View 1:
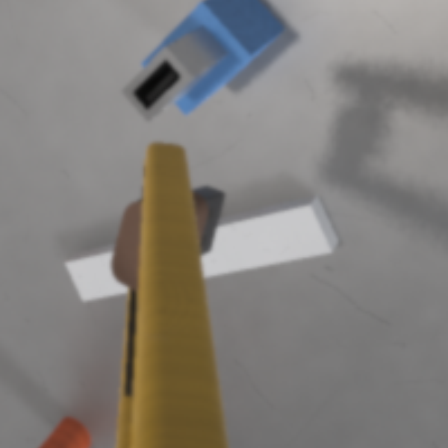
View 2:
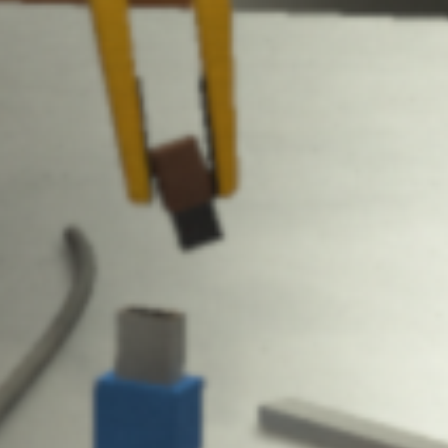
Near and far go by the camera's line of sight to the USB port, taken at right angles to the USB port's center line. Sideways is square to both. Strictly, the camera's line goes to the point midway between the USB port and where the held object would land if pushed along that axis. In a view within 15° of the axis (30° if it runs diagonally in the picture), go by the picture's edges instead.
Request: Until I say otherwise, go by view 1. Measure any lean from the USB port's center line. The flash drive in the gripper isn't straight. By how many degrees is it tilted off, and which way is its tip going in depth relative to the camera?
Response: 15°, tip away from the camera
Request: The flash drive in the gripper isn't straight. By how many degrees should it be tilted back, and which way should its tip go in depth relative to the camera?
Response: 15°, tip toward the camera
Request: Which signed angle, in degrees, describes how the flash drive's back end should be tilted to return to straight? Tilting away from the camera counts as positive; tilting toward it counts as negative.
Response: +15°
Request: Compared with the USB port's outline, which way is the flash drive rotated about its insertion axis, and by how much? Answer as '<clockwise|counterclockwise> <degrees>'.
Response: counterclockwise 36
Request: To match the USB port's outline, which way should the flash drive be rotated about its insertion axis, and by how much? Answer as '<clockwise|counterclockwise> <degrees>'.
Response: clockwise 36
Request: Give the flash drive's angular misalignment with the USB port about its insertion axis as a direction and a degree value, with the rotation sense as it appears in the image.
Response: anticlockwise 36 deg
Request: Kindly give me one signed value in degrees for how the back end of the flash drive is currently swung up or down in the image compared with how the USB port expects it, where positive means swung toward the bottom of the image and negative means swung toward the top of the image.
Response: -12°
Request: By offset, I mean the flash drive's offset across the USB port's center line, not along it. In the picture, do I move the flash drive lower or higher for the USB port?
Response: Move it higher in the picture.
